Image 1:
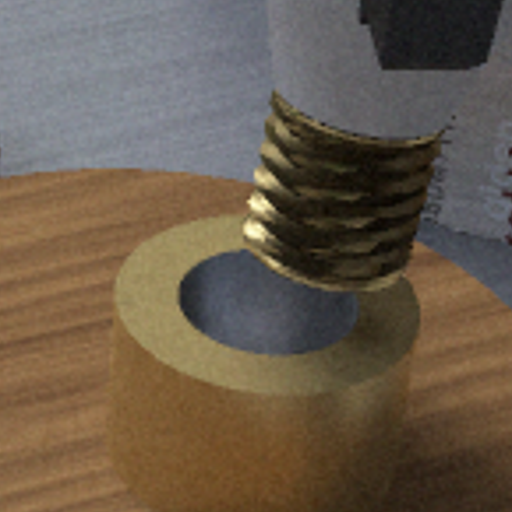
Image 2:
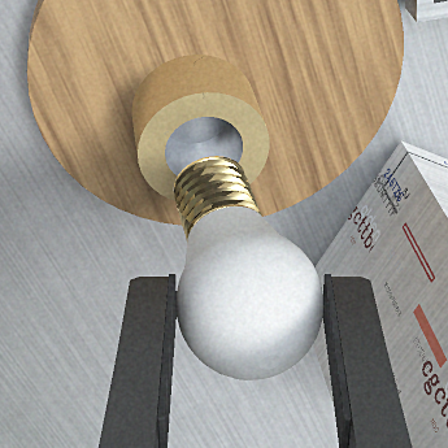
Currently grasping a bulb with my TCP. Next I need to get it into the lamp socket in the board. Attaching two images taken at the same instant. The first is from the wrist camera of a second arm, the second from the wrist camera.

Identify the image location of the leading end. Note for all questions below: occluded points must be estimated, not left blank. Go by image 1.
[324, 251]

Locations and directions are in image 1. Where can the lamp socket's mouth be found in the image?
[268, 300]

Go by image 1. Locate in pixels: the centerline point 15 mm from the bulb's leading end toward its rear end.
[365, 84]

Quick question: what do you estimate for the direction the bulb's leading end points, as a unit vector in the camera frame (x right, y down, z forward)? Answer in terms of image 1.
[-0.20, 0.81, 0.55]

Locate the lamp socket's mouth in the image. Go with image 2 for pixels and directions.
[204, 150]

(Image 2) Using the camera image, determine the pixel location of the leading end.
[208, 182]

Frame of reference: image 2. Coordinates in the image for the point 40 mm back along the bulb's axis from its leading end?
[268, 358]

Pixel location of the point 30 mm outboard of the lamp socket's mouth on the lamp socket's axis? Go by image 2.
[230, 253]

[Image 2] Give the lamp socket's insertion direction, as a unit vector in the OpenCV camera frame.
[-0.16, -0.49, 0.85]

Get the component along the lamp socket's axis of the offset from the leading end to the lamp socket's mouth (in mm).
4.6 mm

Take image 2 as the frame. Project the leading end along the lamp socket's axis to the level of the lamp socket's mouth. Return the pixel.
[205, 168]

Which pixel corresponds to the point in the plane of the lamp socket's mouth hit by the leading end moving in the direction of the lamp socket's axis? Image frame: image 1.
[318, 298]

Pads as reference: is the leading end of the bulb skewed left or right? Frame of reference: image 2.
left

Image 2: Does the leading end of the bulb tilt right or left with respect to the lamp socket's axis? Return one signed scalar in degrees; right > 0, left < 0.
-3

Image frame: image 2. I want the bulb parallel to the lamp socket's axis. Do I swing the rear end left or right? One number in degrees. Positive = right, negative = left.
-3

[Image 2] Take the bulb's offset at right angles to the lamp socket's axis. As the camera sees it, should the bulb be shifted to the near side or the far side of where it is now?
the near side

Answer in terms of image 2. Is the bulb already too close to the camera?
No

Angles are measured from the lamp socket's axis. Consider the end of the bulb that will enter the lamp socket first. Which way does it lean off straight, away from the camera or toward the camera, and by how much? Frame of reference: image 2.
Toward the camera, 8°

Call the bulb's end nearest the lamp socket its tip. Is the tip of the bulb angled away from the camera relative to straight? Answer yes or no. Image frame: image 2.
no
